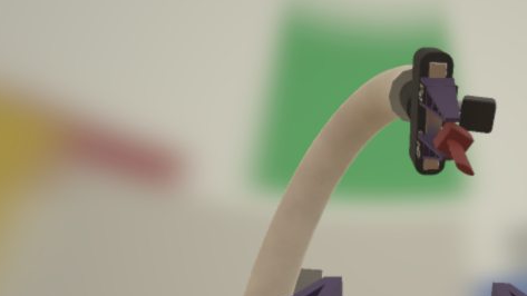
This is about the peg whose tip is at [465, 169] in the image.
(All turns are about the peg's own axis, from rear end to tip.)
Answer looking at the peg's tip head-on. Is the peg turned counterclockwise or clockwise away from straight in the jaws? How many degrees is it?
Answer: clockwise, 31.3 degrees
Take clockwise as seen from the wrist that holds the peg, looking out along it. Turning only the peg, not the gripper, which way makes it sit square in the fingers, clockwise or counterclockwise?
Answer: clockwise
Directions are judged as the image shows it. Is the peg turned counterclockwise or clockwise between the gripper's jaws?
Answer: clockwise
